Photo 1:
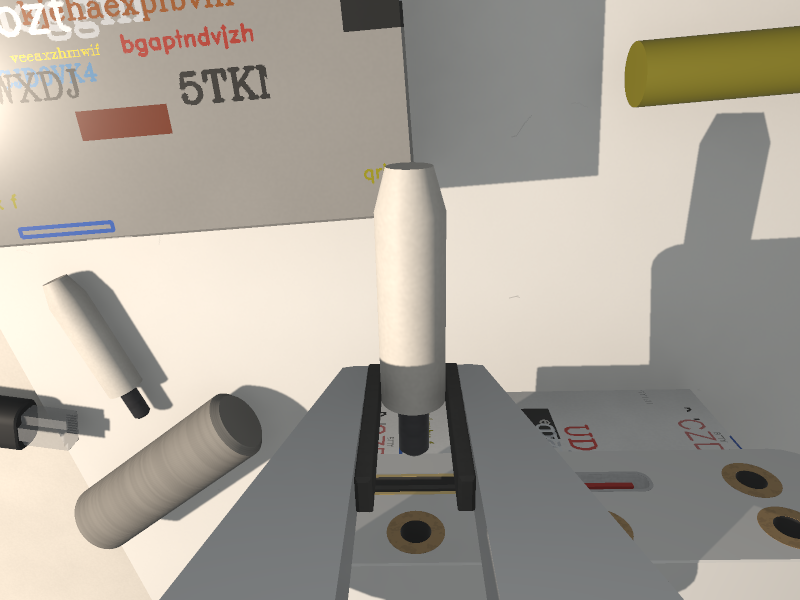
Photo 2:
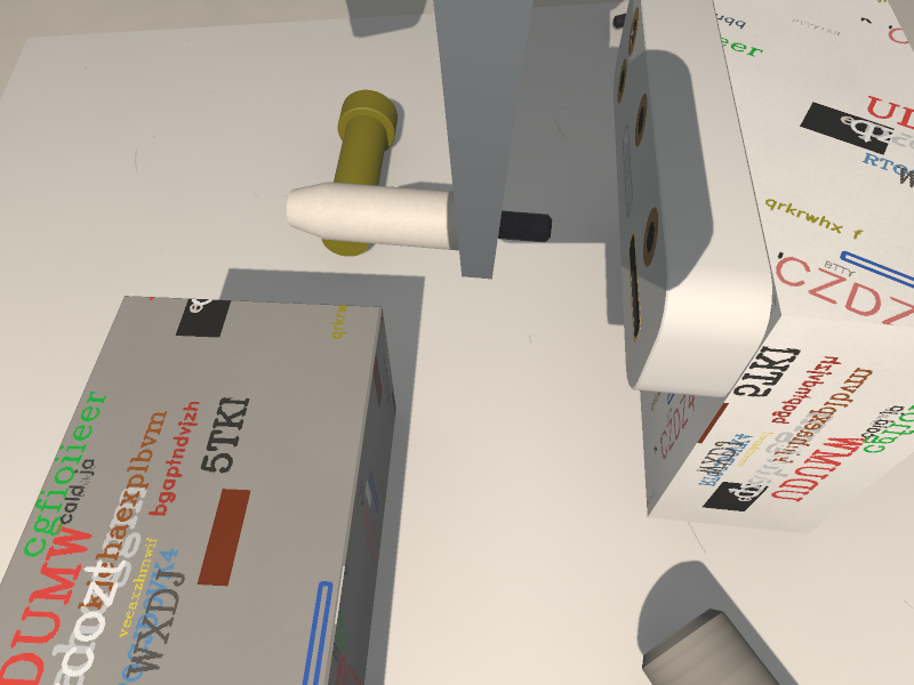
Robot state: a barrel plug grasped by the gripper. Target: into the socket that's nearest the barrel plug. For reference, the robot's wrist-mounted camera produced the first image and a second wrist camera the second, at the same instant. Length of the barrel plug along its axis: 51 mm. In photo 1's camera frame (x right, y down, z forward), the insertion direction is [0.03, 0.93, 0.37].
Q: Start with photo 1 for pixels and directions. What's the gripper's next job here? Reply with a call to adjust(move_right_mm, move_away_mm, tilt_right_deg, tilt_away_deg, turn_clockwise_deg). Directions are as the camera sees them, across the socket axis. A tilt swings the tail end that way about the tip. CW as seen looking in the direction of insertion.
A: adjust(0.0, 0.1, 0, 0, 0)
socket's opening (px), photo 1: [415, 531]
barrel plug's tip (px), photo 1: [414, 449]
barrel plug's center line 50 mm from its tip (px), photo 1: [409, 175]
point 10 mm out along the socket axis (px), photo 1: [415, 490]
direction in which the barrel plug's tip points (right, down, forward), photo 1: [0.02, 0.93, 0.37]
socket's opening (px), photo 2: [650, 237]
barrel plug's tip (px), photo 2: [550, 228]
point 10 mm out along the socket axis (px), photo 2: [598, 233]
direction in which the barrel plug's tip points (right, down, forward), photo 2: [0.99, 0.09, -0.06]
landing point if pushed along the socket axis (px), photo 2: [650, 236]
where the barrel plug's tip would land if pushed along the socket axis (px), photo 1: [415, 531]
